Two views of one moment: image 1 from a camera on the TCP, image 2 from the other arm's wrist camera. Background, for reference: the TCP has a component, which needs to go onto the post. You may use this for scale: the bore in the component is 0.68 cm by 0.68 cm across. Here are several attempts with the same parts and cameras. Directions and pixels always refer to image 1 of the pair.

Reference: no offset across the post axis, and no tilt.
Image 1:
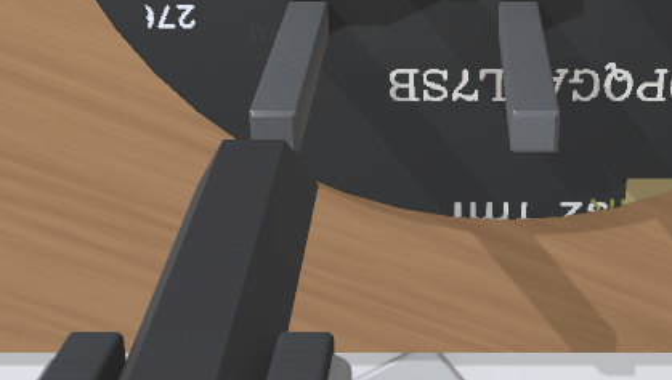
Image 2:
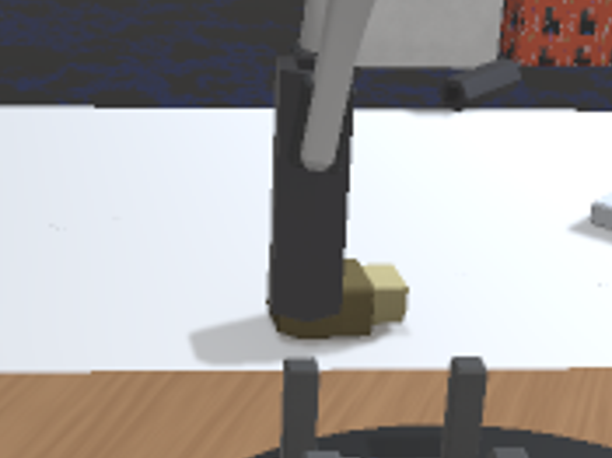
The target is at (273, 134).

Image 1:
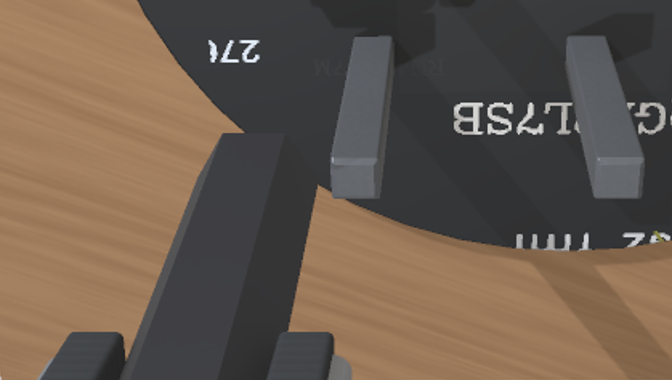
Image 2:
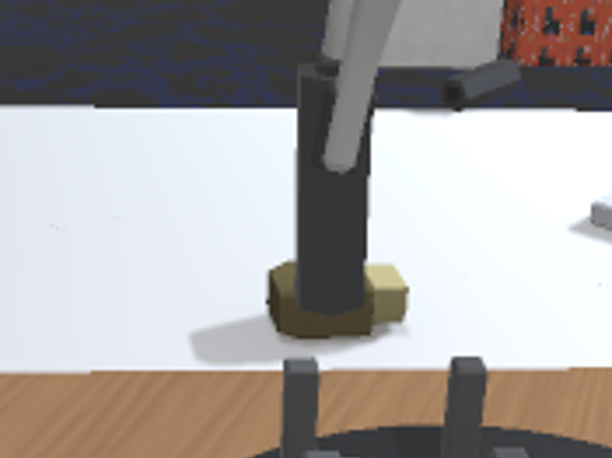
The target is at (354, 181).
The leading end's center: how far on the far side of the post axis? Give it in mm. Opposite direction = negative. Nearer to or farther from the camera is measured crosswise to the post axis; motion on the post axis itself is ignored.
-3.3
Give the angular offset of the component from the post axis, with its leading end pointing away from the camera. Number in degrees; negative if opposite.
-1.5
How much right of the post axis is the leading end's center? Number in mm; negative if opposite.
-11.8
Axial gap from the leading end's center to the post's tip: 8.0 mm
